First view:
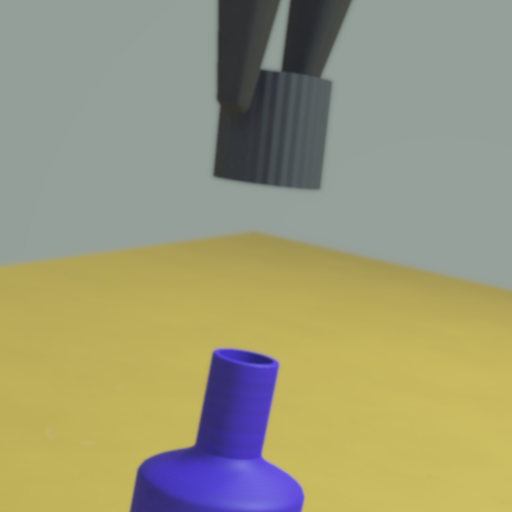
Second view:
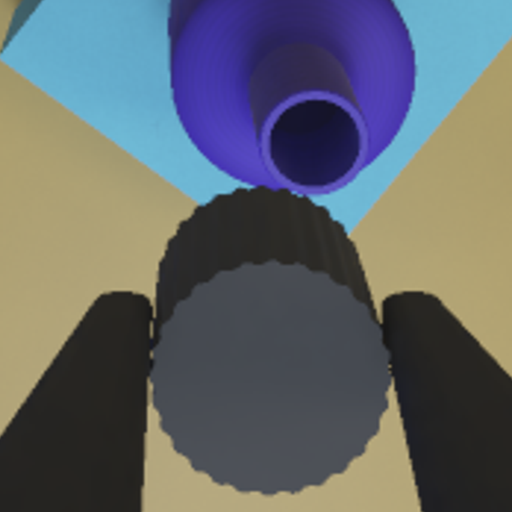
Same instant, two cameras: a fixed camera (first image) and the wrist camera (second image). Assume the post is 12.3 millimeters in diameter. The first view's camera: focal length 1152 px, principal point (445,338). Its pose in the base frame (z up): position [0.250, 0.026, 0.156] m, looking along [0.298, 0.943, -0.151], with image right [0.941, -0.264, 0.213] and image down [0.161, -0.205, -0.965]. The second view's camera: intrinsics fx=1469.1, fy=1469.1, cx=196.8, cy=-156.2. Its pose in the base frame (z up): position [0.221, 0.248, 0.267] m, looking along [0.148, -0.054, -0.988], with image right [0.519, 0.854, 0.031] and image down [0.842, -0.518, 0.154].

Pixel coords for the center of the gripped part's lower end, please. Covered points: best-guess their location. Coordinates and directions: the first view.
(267,183)

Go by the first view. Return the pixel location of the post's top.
(246,356)

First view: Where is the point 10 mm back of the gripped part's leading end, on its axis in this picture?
(273,123)

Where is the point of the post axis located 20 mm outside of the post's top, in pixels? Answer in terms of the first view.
(267,249)

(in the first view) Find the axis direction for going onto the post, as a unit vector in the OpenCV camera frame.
[-0.21, 0.97, 0.15]

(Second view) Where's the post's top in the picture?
(314,143)

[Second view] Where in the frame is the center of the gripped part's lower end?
(260,287)

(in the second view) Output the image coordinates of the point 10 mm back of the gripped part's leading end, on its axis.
(265,333)

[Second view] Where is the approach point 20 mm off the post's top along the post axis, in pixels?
(337,217)

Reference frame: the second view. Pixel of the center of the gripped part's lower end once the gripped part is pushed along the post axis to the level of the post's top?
(238,154)

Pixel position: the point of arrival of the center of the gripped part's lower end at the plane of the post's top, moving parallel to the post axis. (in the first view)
(232,363)

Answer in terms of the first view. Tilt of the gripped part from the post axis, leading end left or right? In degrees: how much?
4.9° right

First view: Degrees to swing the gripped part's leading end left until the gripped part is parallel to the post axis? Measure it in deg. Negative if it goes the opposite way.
4.9

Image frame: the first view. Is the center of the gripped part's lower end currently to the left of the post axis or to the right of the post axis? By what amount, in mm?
2 mm left

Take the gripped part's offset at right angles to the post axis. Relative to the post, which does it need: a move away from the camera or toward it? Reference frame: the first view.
away

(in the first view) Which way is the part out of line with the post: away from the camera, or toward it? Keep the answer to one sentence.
It is out of line toward the camera.
